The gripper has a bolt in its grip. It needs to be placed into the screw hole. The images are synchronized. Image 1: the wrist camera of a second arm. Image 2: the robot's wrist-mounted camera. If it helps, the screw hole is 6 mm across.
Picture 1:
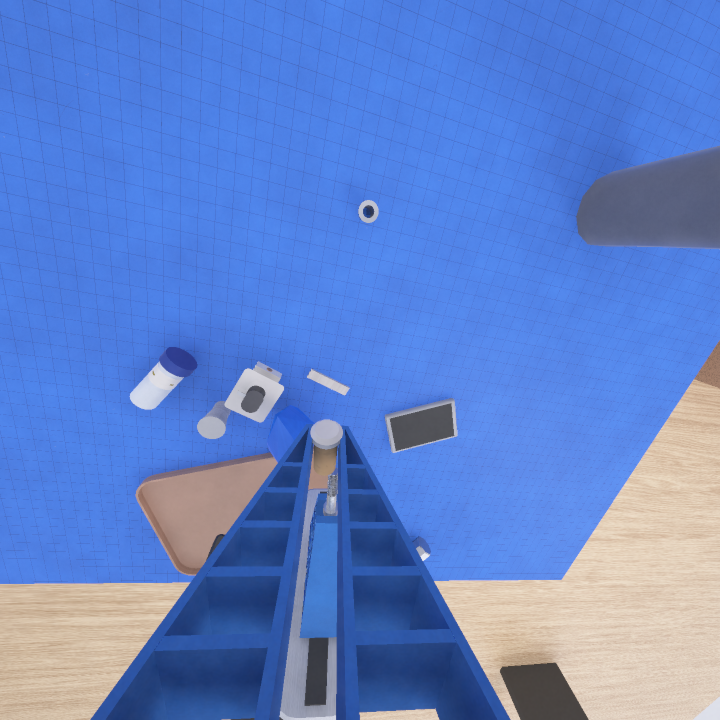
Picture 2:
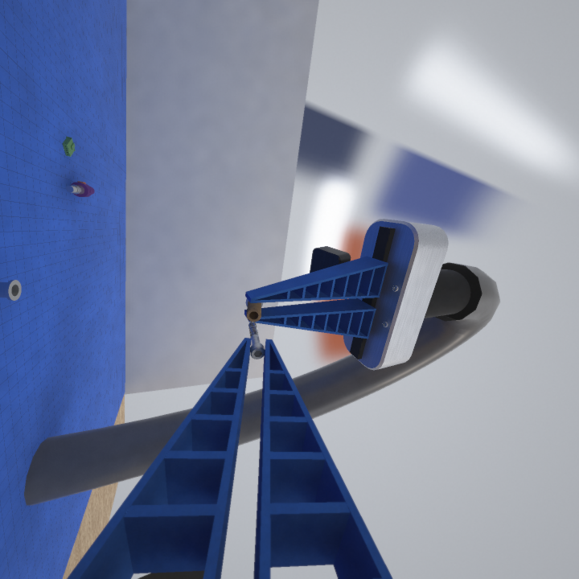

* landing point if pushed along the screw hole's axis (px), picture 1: (334, 465)

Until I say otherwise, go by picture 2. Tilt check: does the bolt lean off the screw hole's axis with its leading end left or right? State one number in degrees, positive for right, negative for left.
-7

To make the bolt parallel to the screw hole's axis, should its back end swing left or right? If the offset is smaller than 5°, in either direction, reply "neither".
left
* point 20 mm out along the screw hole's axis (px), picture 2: (253, 330)
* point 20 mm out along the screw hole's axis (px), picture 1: (323, 489)

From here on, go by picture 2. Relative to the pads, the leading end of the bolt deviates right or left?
left
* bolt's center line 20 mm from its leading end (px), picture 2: (255, 341)

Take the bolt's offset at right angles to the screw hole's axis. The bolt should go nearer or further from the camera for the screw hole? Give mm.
Nearer, 4.4 mm.
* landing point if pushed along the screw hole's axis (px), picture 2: (252, 321)
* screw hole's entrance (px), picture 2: (253, 315)
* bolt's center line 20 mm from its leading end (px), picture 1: (331, 498)
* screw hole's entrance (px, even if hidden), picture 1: (324, 466)

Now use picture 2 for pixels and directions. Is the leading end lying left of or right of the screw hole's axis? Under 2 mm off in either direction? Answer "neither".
neither

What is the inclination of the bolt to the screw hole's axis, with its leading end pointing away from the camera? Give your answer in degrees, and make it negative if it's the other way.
-1
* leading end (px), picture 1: (333, 471)
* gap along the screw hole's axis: 4.7 mm
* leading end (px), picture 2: (252, 324)
